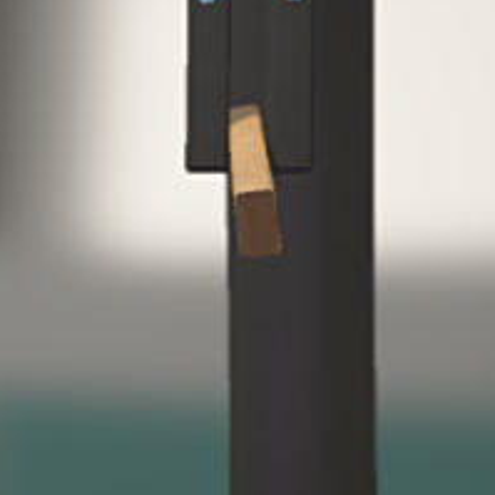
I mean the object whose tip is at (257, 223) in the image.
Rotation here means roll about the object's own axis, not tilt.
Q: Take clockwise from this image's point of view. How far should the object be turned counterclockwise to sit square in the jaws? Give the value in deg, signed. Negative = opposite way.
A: -8
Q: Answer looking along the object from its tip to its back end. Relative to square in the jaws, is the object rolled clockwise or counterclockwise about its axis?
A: Counterclockwise
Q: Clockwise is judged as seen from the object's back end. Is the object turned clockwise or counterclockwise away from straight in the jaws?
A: Clockwise
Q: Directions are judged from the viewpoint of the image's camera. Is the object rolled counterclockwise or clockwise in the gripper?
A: Counterclockwise
